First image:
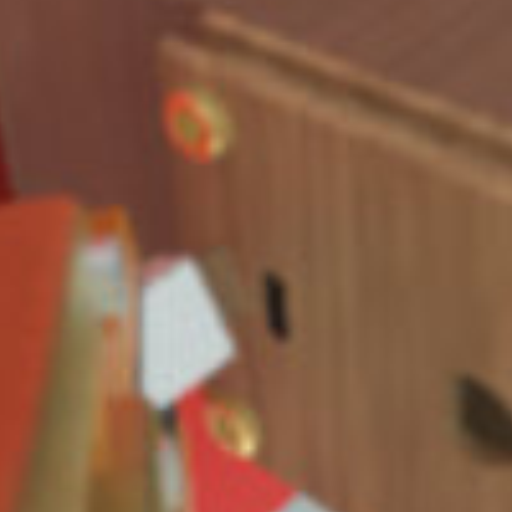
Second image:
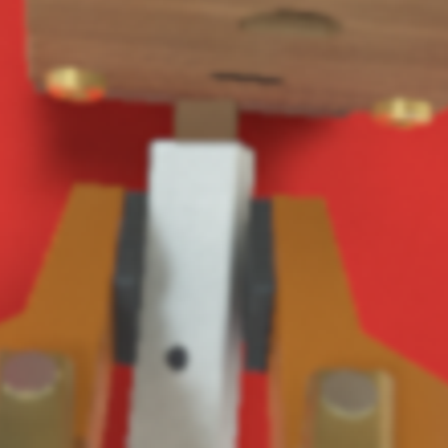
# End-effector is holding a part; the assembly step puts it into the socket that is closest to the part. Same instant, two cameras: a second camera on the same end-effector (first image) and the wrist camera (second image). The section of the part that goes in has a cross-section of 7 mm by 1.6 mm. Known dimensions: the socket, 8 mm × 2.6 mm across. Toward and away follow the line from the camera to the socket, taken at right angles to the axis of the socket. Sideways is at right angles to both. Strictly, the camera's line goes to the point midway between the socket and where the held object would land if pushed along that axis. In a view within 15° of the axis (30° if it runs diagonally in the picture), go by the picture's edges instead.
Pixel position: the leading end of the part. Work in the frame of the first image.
[234, 276]

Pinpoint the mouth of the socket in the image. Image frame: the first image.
[276, 306]

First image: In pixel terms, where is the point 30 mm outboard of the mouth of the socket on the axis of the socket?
[24, 498]

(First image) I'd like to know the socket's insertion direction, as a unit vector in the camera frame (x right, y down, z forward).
[0.75, -0.48, 0.46]

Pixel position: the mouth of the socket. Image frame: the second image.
[246, 78]

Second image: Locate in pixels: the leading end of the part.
[207, 100]

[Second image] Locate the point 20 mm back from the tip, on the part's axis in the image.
[193, 286]

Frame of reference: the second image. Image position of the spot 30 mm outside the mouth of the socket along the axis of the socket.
[231, 365]

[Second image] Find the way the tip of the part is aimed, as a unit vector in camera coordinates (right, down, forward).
[0.08, -0.98, 0.20]

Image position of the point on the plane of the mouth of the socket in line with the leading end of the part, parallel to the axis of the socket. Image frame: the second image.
[208, 80]

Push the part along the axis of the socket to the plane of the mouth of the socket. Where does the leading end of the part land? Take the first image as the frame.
[252, 263]

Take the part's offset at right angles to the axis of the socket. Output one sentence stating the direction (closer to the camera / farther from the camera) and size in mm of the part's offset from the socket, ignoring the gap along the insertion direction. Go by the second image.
The part is 2.0 mm farther from the camera.

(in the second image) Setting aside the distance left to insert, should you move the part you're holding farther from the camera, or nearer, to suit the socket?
Nearer

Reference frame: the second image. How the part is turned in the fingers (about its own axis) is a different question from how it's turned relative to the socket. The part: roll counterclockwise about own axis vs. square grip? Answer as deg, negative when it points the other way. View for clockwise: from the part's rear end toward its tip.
+21

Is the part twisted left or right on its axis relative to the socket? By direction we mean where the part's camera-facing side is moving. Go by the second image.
Left

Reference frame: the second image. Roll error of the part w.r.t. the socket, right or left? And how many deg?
28° left
